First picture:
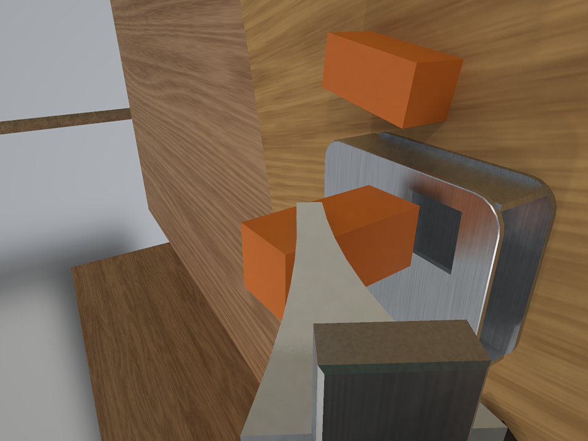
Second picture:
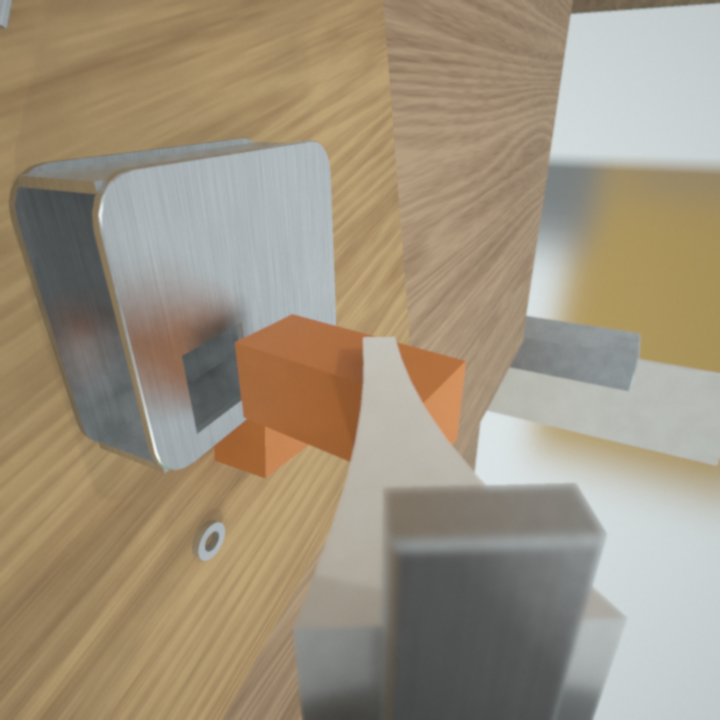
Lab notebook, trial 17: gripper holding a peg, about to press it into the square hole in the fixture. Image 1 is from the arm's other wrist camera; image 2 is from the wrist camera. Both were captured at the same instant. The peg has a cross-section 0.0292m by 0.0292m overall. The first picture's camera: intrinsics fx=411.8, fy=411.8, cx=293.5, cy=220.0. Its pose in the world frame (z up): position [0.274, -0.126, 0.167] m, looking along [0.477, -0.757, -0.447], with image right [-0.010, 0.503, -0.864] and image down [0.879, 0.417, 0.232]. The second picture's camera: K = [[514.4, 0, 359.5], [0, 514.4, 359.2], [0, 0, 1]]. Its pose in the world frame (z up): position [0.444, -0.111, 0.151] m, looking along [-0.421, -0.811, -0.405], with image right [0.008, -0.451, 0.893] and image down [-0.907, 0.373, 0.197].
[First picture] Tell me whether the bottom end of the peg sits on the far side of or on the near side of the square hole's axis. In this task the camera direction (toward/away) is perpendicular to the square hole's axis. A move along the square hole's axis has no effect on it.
far side

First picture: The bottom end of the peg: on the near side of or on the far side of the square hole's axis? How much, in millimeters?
11.5 mm to the far side

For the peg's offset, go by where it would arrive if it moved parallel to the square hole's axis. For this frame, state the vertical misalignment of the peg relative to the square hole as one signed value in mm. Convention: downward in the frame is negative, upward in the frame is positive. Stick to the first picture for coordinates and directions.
+8.1 mm

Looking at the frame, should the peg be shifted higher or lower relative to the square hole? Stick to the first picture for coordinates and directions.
Lower

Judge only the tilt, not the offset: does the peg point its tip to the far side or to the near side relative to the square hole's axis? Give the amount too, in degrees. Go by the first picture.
5° to the far side

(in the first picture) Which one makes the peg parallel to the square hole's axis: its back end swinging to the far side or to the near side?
far side
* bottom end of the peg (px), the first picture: (389, 224)
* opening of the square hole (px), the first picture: (428, 230)
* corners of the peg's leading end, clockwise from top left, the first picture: (368, 184), (419, 205), (410, 265), (363, 239)
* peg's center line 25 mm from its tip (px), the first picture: (348, 239)
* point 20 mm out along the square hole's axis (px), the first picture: (394, 242)
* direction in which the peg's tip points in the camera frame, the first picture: [0.81, -0.25, 0.53]
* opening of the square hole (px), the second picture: (220, 376)
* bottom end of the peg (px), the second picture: (268, 364)
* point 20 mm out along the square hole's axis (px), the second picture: (267, 389)
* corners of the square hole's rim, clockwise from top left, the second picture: (181, 355), (241, 321), (251, 393), (197, 434)
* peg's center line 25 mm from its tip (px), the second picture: (324, 383)
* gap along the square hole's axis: 10.3 mm
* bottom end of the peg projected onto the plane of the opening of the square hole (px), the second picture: (245, 358)
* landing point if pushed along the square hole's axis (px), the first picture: (406, 219)
